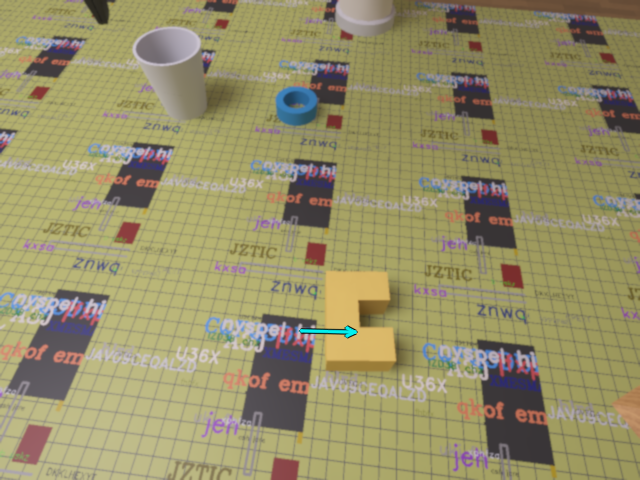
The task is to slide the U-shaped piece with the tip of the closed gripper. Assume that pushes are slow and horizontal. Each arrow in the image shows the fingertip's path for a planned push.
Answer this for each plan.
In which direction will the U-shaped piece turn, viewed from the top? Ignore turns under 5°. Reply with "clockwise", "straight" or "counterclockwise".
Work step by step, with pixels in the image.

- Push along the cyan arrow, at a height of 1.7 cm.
Center of mass: (354, 320)
Path: (301, 330) to (354, 332)
Looking along the push, its line passes 1.1 cm right of the center of mass.
Pushing on the right turns it counterclockwise.
Answer: counterclockwise
